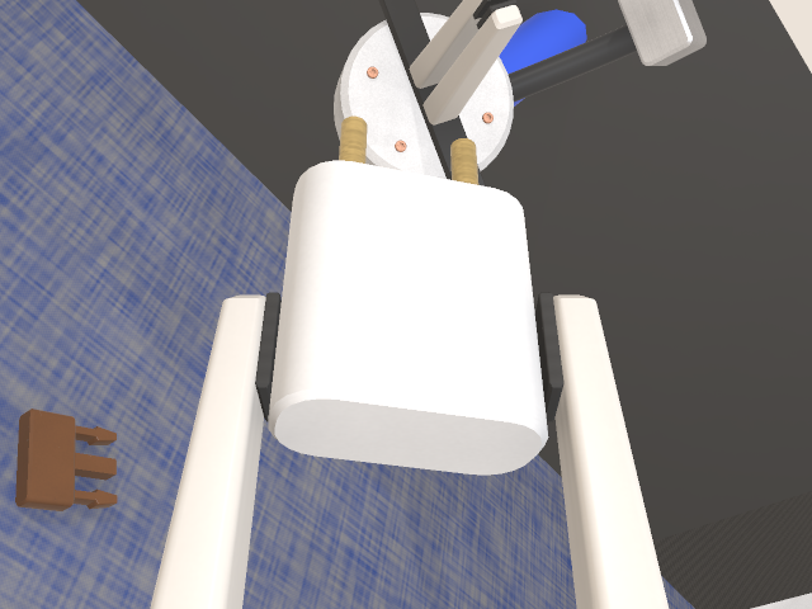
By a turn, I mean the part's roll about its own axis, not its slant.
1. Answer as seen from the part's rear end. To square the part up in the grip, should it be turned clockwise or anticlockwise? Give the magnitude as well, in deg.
15° anticlockwise
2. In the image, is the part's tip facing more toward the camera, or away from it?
Away
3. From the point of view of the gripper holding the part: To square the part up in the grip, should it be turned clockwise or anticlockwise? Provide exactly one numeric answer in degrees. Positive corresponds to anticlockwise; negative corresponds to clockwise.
15
